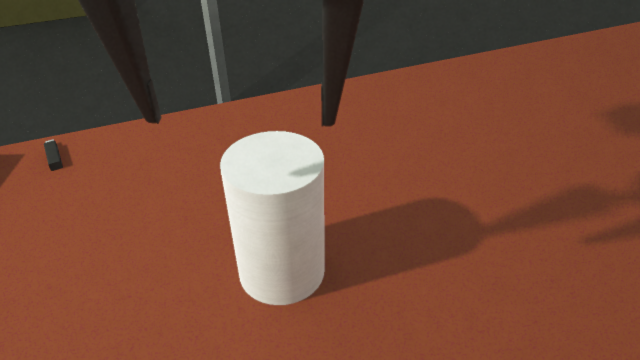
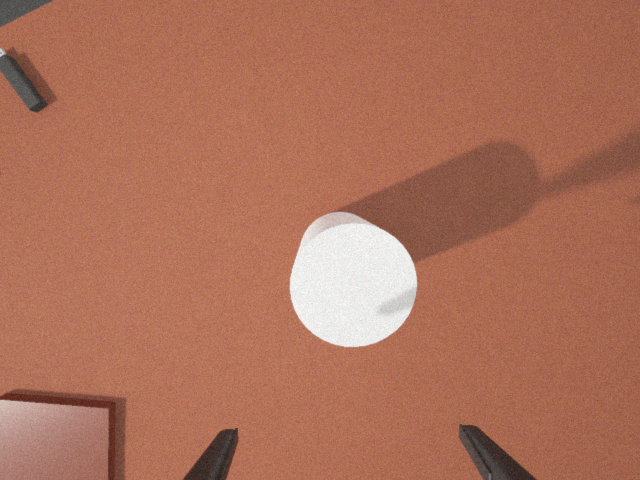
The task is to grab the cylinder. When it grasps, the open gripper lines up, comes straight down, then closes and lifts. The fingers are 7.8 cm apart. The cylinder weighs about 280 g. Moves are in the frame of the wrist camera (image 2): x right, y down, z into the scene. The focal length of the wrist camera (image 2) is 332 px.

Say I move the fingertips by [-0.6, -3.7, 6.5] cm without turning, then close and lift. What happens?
A finger hits the cylinder on the way in.

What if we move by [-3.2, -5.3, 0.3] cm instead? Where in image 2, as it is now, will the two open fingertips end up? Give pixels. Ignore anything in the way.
[151, 281] and [366, 278]

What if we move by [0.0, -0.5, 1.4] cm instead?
[247, 399] and [443, 396]
